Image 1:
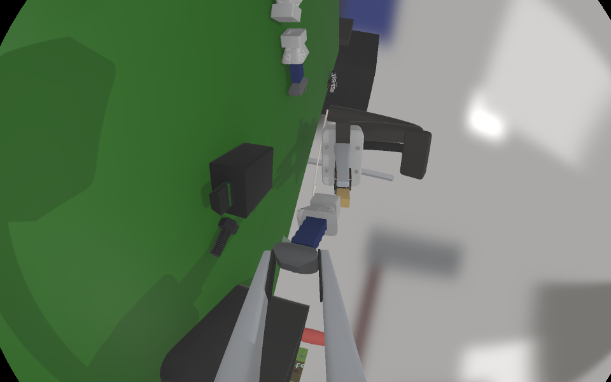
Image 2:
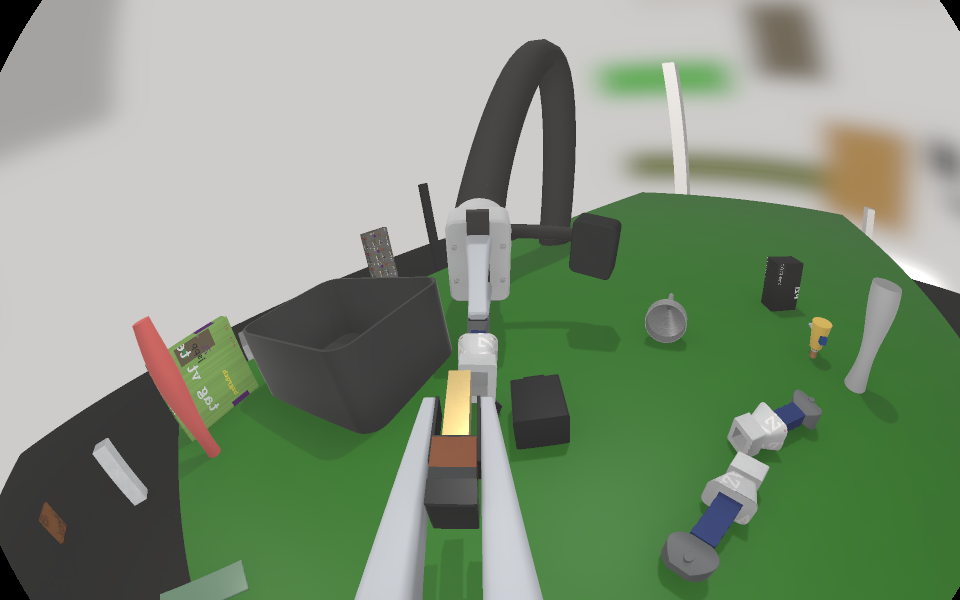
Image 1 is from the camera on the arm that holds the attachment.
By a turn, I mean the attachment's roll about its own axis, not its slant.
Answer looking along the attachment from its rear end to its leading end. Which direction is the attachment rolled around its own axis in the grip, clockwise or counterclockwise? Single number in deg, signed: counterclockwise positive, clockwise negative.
3
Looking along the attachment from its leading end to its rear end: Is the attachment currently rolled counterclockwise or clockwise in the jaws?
Clockwise
